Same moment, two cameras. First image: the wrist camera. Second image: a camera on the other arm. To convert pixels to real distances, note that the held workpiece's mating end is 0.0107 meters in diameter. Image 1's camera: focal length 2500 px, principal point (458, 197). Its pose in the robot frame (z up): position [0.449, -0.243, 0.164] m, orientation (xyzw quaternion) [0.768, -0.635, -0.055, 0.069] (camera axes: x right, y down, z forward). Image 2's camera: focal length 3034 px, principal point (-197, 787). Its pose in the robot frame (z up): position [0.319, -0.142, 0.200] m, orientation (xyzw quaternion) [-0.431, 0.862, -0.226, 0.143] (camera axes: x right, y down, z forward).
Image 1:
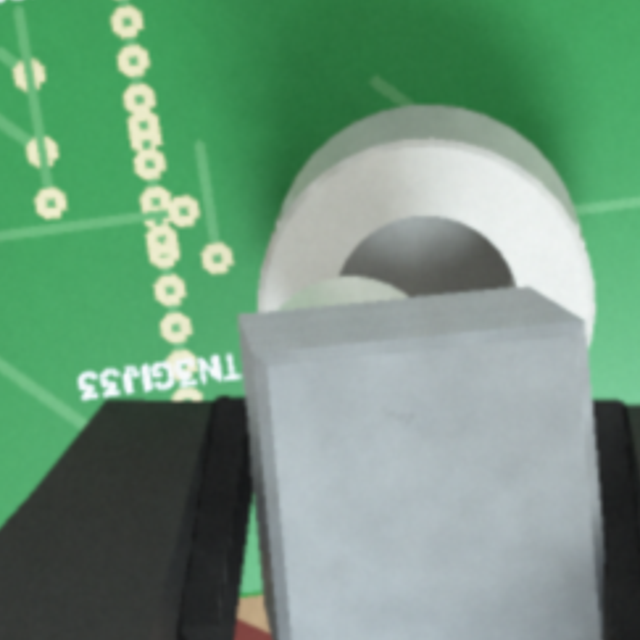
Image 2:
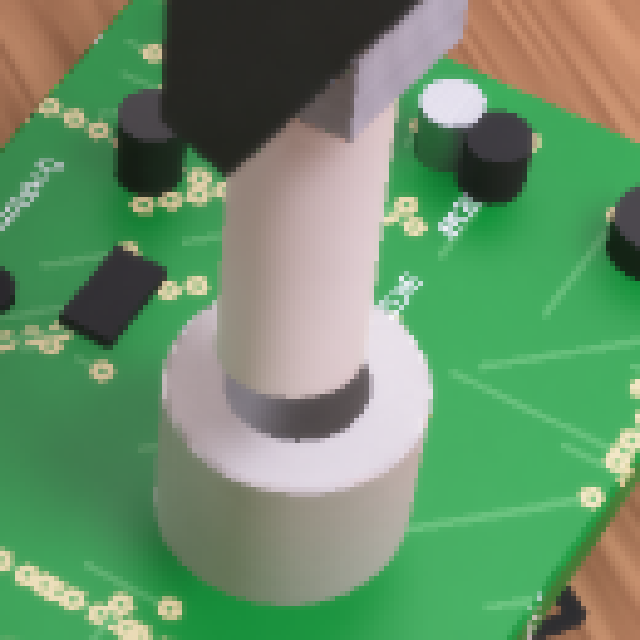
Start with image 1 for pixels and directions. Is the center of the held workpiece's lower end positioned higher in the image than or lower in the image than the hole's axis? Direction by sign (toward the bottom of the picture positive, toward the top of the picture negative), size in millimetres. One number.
1.6
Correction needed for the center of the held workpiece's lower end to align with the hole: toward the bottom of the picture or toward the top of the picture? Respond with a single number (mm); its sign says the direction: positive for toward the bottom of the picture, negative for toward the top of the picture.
-1.6
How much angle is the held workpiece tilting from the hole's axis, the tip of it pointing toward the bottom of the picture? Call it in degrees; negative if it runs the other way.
7
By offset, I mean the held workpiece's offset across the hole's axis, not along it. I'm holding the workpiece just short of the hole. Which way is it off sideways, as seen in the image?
Left.
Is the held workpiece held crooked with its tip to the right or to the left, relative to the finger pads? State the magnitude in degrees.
7° left
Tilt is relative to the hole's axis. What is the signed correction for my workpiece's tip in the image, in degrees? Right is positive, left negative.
7°
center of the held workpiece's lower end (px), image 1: (349, 373)
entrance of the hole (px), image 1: (426, 306)
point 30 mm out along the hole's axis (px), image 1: (421, 446)
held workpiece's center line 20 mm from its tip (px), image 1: (385, 428)
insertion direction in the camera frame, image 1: [0.00, -0.18, 0.98]
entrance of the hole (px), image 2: (297, 382)
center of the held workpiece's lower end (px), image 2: (290, 346)
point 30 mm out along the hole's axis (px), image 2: (337, 96)
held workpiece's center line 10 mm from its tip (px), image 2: (301, 235)
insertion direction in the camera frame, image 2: [0.05, 0.51, 0.86]
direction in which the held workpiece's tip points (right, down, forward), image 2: [0.05, 0.65, 0.76]
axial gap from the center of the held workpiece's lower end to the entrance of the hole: 9.4 mm
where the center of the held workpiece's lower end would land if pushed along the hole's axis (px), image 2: (279, 428)
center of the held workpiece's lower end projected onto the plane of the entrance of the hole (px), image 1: (355, 334)
